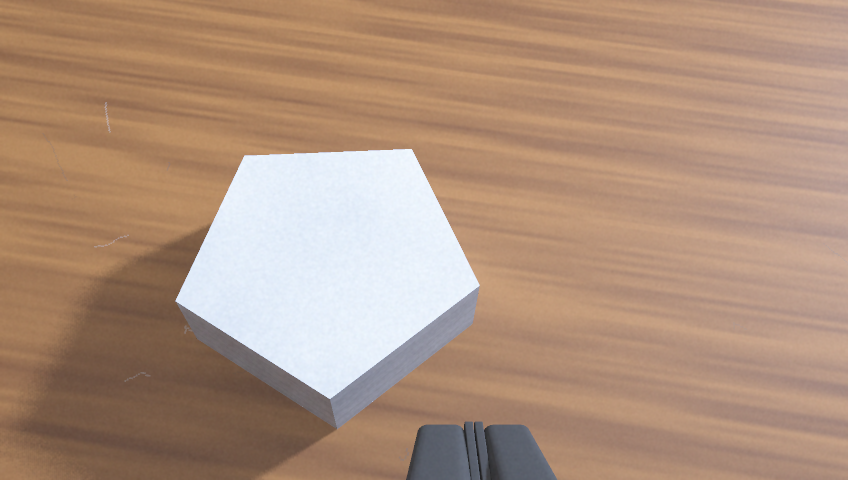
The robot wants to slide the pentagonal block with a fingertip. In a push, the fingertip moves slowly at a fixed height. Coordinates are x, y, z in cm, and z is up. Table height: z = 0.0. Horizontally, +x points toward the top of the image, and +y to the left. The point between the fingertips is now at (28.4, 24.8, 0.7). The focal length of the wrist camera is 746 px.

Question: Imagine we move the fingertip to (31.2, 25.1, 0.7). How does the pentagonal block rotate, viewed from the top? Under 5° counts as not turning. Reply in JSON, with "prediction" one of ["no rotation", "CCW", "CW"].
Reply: {"prediction": "CCW"}

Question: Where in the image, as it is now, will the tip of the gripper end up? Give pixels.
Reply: (447, 290)
